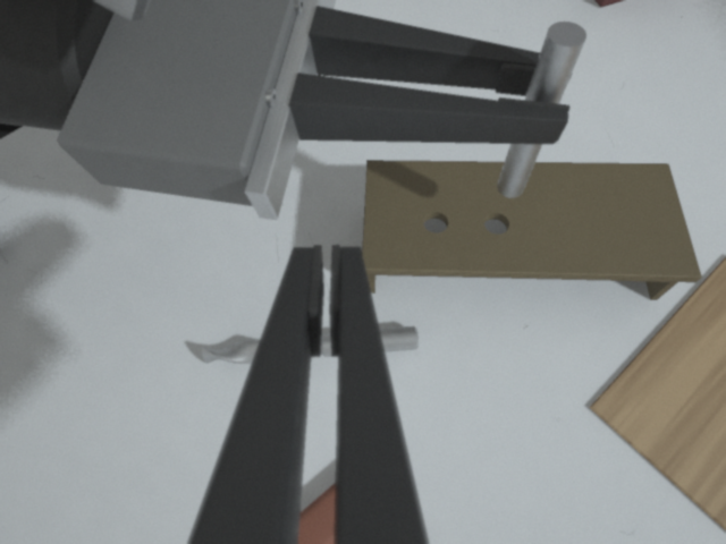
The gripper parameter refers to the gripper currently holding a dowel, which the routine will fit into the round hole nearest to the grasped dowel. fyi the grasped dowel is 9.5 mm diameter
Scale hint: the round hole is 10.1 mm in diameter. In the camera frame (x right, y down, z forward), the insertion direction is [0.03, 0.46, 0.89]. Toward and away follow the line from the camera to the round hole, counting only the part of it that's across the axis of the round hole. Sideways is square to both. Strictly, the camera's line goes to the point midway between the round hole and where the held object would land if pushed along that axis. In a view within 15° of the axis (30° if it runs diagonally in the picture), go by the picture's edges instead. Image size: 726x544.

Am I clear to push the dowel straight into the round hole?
Yes. It's lined up and straight, so guide it straight in.
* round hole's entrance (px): (496, 223)
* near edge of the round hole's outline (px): (493, 233)
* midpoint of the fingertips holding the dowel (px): (565, 102)
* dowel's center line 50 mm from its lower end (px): (551, 74)
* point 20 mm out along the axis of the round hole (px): (507, 193)
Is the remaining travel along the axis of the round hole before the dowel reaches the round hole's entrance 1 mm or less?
no
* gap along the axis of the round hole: 24 mm
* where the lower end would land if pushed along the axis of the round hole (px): (496, 223)
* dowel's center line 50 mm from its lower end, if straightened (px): (552, 75)
